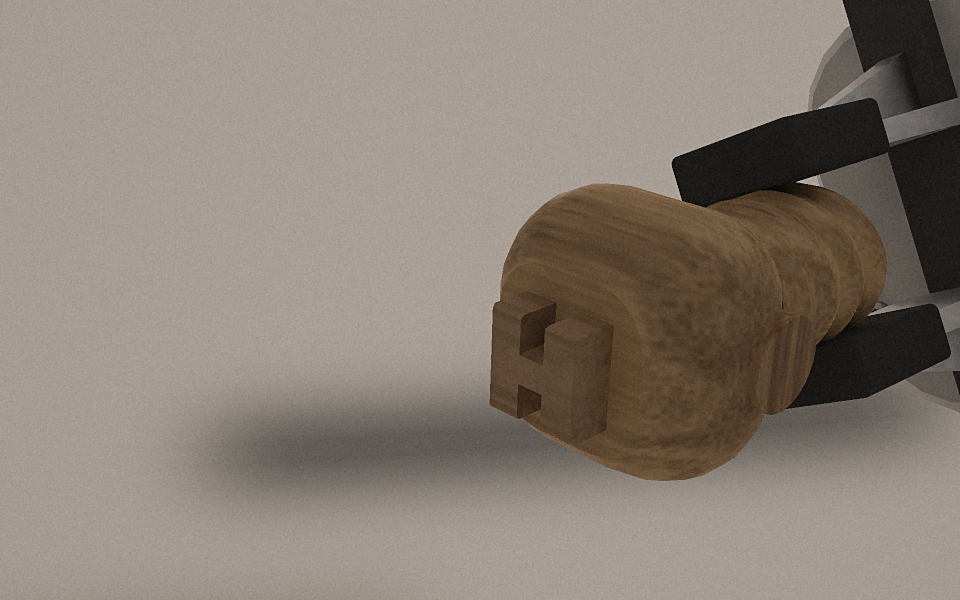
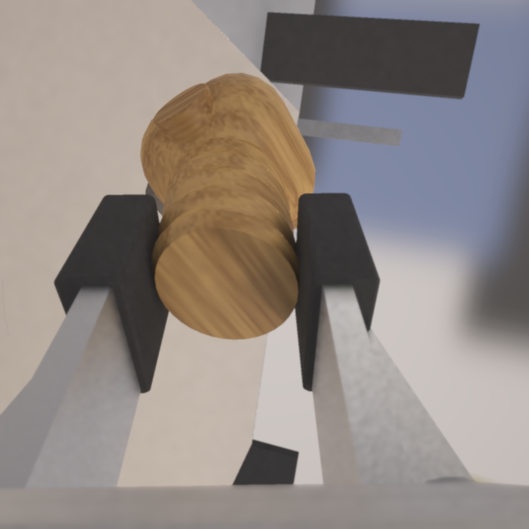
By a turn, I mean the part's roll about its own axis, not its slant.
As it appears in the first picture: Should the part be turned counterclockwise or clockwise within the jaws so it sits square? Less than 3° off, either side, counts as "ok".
Counterclockwise
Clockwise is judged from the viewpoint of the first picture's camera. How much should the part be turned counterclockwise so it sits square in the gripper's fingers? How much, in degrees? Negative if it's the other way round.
29
